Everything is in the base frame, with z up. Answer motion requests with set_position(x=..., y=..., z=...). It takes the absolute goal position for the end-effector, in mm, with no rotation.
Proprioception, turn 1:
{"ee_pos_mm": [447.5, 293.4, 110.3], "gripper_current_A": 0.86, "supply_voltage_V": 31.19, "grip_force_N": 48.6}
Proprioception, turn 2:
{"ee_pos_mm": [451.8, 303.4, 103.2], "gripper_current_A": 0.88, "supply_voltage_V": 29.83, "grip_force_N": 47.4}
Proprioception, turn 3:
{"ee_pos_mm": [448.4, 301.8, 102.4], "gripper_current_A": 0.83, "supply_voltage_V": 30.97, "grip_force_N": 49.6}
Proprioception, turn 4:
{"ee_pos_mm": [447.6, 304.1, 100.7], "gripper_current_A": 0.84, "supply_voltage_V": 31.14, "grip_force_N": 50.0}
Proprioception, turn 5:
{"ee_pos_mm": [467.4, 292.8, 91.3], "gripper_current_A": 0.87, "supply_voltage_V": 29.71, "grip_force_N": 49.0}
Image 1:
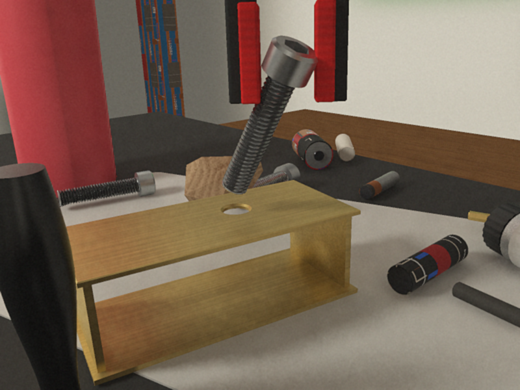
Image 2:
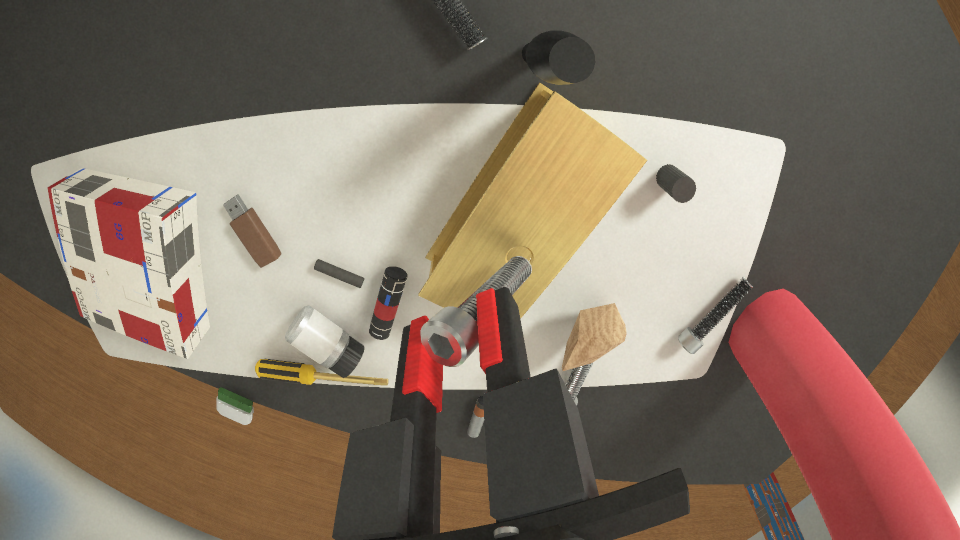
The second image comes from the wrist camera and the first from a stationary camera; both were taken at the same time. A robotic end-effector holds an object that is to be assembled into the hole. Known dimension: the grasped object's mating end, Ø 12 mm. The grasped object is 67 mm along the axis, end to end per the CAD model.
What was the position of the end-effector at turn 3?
[448.4, 301.8, 102.4]
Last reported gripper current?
0.87 A
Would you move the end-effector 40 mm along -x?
set_position(x=427.4, y=292.8, z=91.3)
